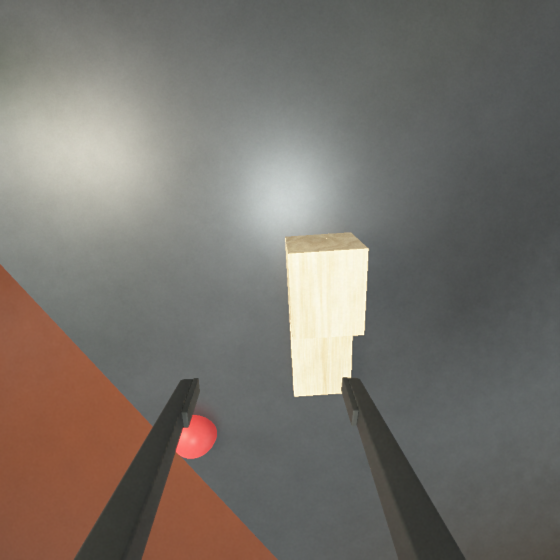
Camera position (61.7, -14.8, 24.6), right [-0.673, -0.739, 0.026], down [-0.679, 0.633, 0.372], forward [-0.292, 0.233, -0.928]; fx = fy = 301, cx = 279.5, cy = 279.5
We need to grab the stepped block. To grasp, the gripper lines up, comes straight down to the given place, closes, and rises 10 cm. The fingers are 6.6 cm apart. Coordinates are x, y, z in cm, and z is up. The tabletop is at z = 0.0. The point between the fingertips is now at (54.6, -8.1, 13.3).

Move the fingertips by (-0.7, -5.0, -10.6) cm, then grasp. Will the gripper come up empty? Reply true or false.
false

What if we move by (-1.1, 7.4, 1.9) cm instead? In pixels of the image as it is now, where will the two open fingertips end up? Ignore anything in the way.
(102, 511) and (242, 509)

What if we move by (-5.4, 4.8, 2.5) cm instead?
(205, 542) and (342, 539)

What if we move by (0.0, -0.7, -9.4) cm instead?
(233, 292) and (321, 292)

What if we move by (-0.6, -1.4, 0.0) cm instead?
(228, 374) and (371, 373)
